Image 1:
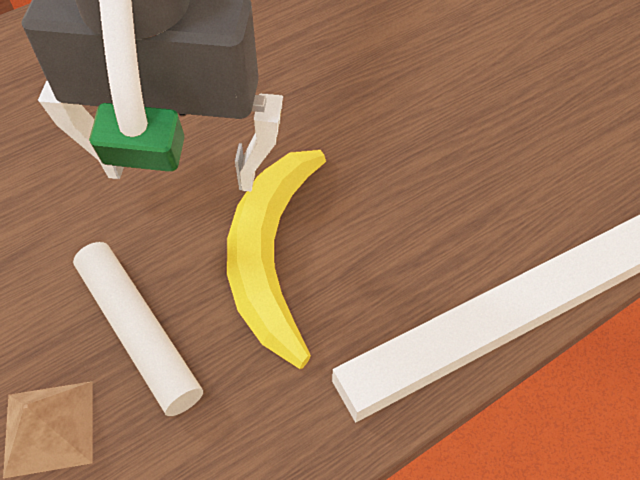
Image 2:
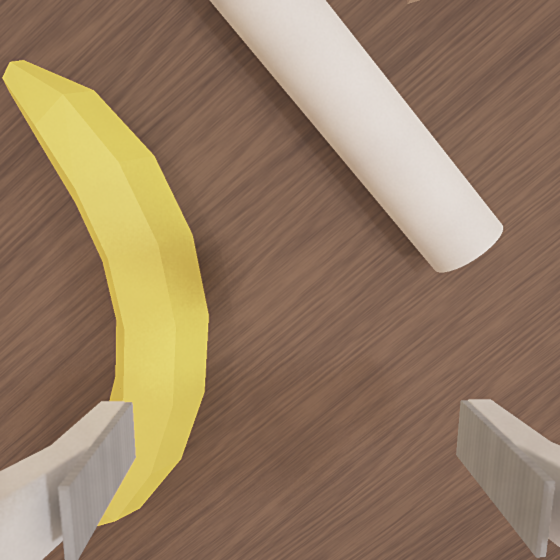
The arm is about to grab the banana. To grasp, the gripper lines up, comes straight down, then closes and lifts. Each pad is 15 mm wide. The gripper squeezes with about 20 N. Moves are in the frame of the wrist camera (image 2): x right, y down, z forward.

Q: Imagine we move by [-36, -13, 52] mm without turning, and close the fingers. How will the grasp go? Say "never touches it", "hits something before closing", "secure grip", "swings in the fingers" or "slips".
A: secure grip

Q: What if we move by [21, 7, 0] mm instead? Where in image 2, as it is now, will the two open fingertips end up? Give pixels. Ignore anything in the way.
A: [218, 456] and [540, 454]

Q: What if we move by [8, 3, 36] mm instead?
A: [197, 397] and [433, 396]
